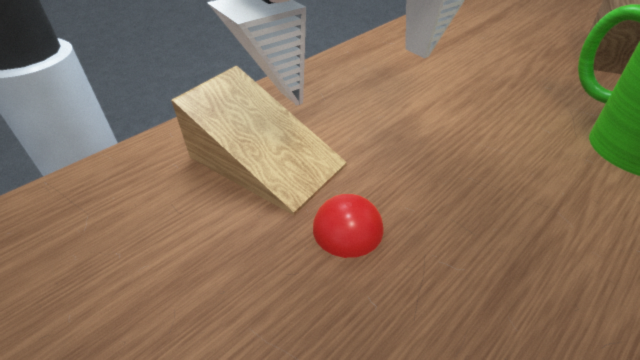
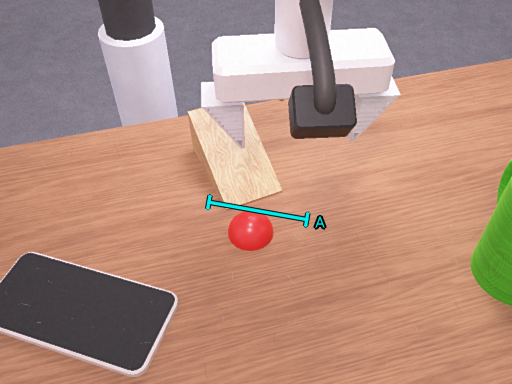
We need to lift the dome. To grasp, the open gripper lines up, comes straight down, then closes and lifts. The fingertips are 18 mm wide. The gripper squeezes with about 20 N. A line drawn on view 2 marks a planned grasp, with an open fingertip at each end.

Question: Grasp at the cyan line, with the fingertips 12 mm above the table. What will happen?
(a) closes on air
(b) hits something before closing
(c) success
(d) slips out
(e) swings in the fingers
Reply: d
